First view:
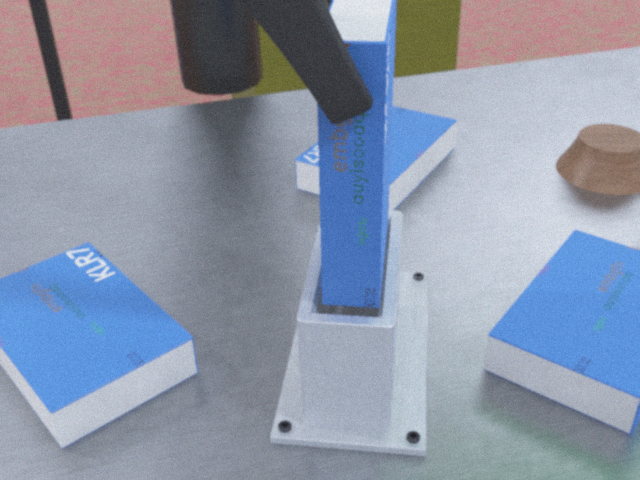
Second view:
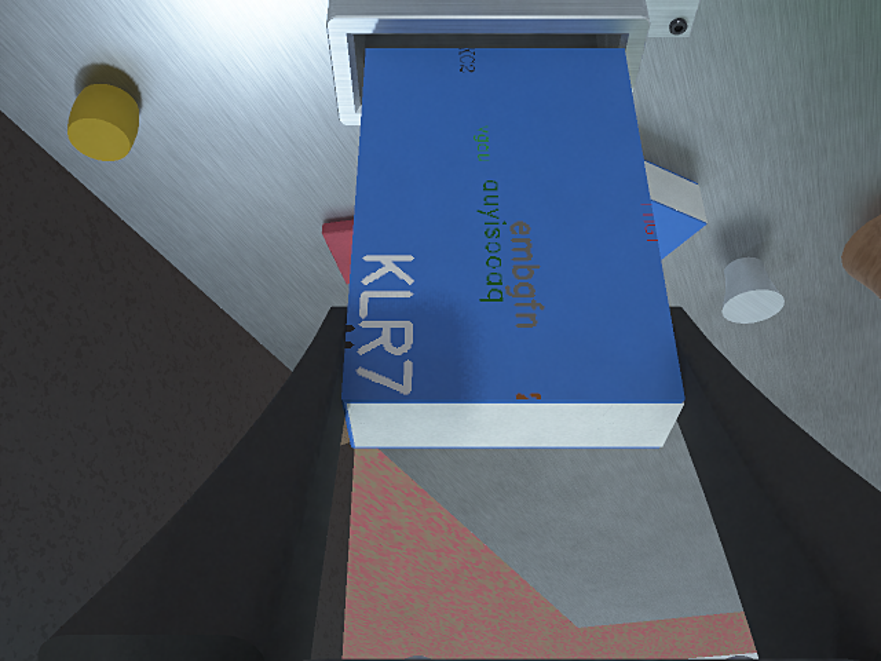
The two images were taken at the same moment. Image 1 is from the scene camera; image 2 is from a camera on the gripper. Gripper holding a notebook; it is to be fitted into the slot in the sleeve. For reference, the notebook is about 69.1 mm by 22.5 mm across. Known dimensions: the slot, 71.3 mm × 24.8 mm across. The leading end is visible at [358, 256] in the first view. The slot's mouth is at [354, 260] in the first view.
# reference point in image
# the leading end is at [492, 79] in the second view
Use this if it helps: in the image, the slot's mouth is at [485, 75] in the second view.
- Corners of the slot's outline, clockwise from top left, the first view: [335, 214], [388, 217], [378, 314], [315, 310]
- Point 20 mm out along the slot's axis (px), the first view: [354, 220]
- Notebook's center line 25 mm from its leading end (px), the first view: [358, 207]
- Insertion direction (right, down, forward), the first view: [0.02, 0.83, 0.56]
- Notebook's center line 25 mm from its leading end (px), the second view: [496, 145]
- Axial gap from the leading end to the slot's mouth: 0 mm
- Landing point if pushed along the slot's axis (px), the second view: [492, 79]
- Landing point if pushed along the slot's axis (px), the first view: [358, 257]
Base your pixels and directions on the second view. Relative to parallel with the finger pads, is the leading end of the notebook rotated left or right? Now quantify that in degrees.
0°
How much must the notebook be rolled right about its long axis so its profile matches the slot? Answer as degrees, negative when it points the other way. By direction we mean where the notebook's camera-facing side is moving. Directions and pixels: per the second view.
0
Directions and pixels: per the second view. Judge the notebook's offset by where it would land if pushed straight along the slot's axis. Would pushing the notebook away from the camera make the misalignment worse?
Yes
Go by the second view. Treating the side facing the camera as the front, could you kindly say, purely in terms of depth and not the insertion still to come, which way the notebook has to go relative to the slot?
Toward the front
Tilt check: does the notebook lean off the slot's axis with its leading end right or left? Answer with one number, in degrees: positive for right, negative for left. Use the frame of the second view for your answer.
0
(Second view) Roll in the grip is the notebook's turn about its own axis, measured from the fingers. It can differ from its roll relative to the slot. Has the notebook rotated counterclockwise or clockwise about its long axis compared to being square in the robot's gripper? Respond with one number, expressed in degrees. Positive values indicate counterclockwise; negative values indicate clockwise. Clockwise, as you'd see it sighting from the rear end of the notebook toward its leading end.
0
